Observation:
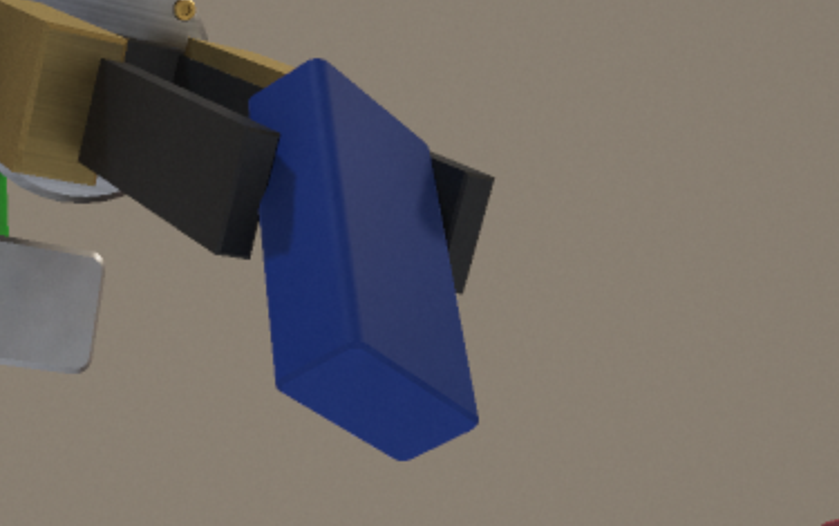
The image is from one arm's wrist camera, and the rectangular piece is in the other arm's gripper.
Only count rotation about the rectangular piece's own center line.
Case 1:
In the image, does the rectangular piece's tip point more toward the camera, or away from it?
Toward
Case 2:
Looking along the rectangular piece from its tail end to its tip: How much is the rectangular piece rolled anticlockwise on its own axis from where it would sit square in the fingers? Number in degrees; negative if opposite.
24
